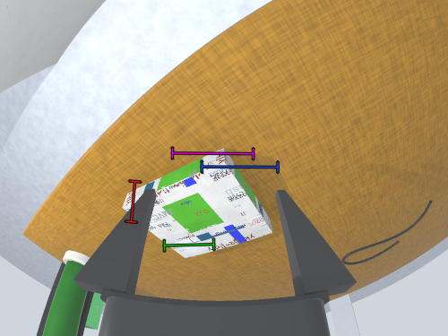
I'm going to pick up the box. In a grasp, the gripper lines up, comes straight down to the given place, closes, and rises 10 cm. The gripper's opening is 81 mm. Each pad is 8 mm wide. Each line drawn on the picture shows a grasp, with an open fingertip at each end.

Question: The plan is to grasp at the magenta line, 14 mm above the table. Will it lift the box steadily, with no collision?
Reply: No.
